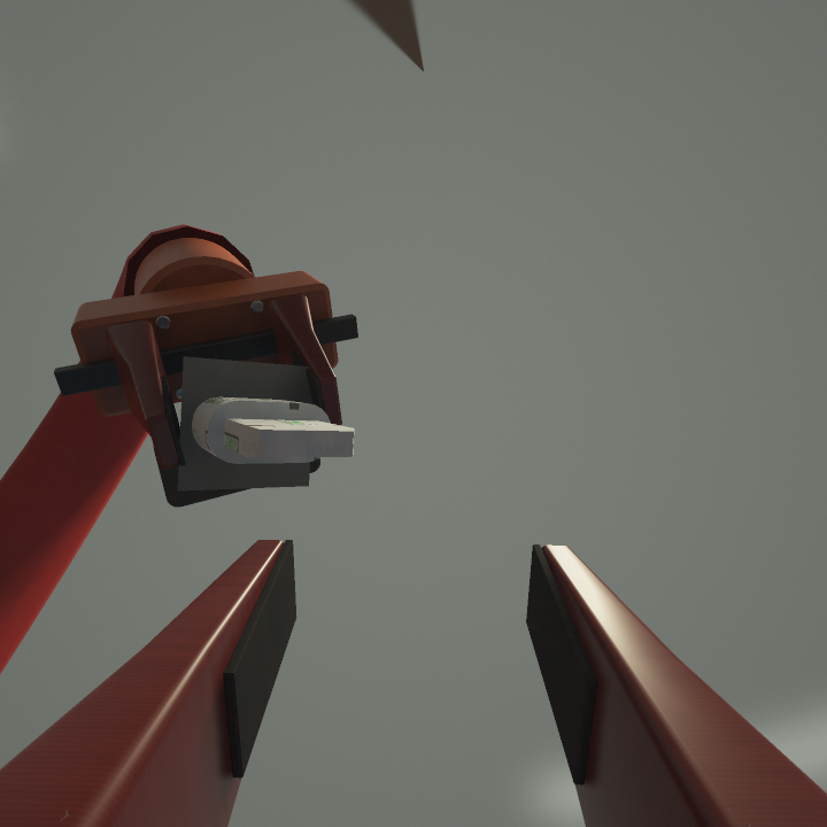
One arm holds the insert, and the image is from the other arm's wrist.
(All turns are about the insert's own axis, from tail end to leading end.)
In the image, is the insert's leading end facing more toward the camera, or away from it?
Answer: Toward
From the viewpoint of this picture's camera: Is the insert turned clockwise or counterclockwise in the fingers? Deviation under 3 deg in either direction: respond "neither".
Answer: Clockwise
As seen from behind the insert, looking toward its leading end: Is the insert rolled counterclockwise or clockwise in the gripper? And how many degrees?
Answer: 16 deg counterclockwise
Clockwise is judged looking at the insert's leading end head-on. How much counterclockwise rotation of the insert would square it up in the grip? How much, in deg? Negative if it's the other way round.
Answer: +16
